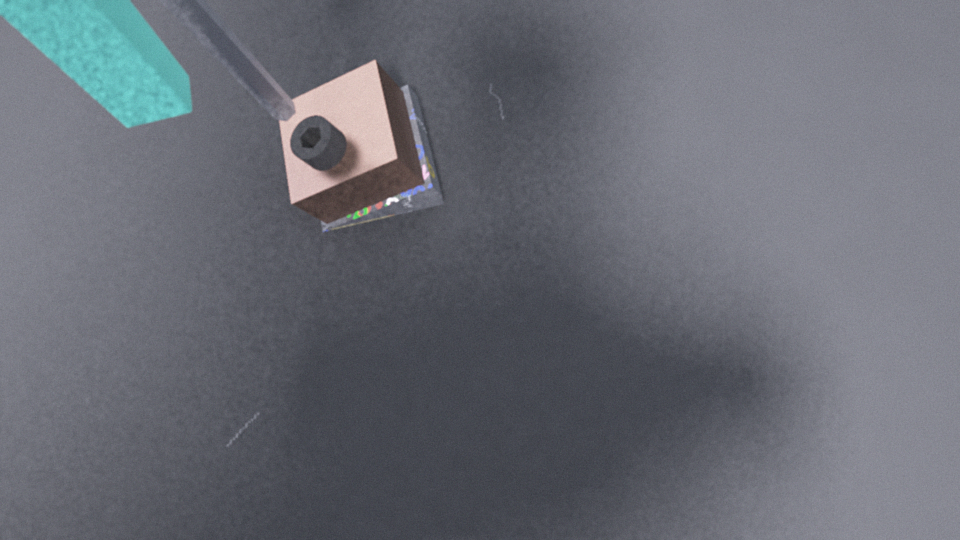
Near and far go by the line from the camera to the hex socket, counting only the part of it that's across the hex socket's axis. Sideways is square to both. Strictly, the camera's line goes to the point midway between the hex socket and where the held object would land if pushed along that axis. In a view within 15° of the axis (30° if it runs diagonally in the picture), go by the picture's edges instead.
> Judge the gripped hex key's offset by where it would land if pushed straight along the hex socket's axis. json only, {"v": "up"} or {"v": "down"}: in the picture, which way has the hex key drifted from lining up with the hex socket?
{"v": "up"}

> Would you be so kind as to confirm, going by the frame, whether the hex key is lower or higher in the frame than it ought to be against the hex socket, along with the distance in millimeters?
Higher, 1.2 mm

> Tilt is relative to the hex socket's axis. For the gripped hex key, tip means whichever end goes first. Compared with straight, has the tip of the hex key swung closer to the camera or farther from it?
farther

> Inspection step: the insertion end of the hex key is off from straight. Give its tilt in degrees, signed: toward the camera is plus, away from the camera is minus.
-8.0°

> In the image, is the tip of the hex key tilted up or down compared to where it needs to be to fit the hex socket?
down

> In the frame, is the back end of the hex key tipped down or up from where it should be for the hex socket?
up
